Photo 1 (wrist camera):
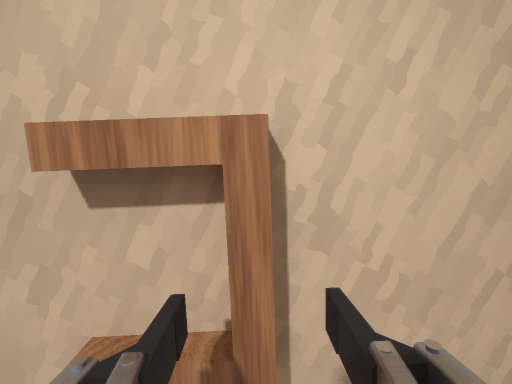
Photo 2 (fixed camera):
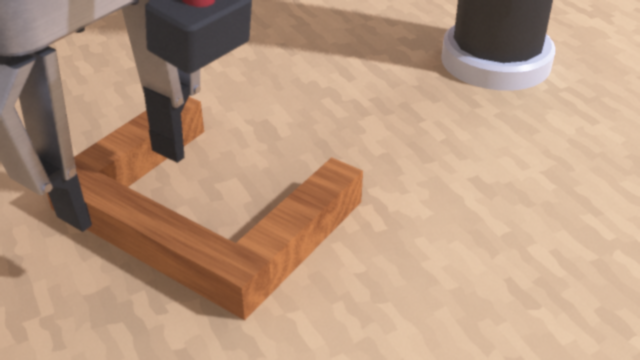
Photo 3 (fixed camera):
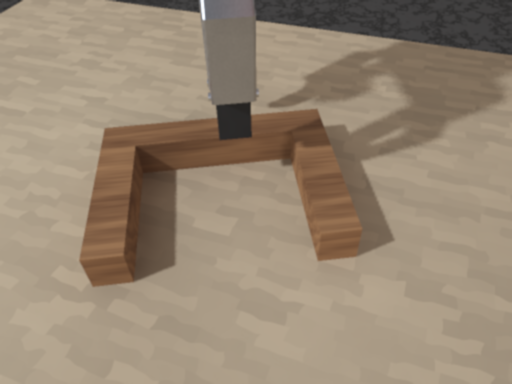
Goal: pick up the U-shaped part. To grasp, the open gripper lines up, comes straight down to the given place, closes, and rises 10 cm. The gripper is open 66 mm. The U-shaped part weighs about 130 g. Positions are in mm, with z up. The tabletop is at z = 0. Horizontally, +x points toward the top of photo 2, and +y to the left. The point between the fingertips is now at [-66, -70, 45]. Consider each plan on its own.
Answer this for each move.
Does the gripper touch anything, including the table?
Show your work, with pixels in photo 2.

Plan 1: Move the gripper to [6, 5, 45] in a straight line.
Path of the gripper's tip: [123, 185] to [29, 113]
Height above the table: 45 mm to 45 mm
Nothing is in the way.
Answer: No

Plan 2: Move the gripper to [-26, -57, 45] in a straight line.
Path of the gripper's tip: [123, 185] to [114, 144]
Height above the table: 45 mm to 45 mm
Nothing is in the way.
Answer: No

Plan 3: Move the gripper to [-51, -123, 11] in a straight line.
Path of the gripper's tip: [123, 185] to [223, 212]
Height above the table: 45 mm to 11 mm
After 35 mm, a finger hits the U-shaped part at [127, 224].
Answer: Yes

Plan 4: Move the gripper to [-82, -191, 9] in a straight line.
Path of the gripper's tip: [123, 185] to [333, 250]
Height above the table: 45 mm to 9 mm
After 64 mm, a finger hits the U-shaped part at [206, 259].
Answer: Yes

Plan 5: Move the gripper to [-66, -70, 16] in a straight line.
Path of the gripper's tip: [123, 185] to [131, 222]
Height above the table: 45 mm to 16 mm
Nothing is in the way.
Answer: No
